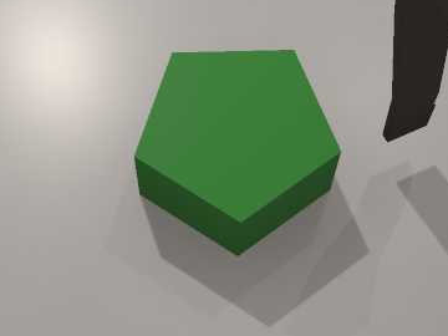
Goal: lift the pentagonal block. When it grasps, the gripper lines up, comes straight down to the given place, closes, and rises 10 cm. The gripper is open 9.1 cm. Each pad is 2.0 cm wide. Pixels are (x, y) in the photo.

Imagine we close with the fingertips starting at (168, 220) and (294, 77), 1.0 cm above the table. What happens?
It's held firmly, and lifts cleanly.
